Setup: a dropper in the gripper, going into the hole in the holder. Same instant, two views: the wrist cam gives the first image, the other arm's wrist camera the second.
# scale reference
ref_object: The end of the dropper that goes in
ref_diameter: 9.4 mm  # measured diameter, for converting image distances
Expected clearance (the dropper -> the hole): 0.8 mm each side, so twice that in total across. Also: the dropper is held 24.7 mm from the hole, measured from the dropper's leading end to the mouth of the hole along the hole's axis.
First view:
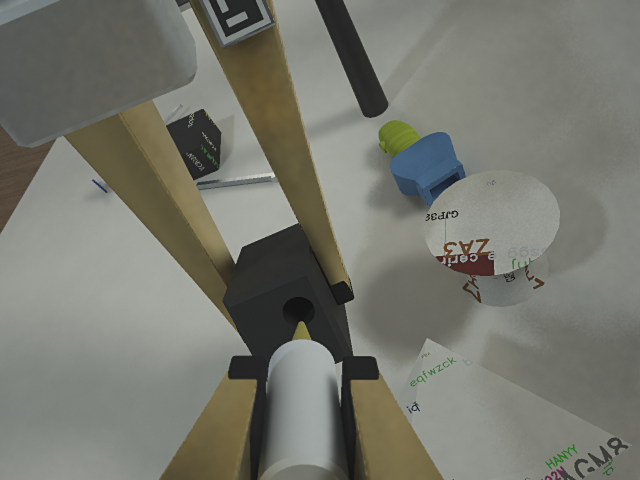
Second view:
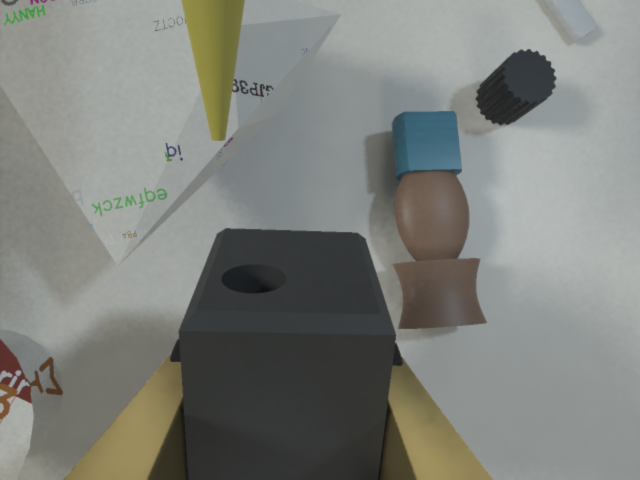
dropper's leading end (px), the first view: [301, 324]
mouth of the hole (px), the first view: [298, 311]
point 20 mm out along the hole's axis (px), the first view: [297, 341]
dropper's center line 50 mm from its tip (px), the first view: [303, 446]
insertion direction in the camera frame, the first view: [-0.03, -0.32, 0.95]
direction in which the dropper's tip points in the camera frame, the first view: [-0.05, -0.32, 0.95]
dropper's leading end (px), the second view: [218, 139]
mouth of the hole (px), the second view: [254, 278]
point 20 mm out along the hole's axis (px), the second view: [254, 162]
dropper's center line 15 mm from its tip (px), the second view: [213, 20]
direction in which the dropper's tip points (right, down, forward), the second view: [-0.04, 0.92, 0.38]
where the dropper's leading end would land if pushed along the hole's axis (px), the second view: [222, 297]
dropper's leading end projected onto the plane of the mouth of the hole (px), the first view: [302, 289]
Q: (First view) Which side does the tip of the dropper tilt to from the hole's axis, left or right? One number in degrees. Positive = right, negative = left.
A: -1
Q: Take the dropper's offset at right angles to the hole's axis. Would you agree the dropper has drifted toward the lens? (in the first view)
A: Yes
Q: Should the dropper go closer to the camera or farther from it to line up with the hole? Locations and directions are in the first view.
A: Farther
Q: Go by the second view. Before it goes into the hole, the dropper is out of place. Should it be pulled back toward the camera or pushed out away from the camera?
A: Pushed out
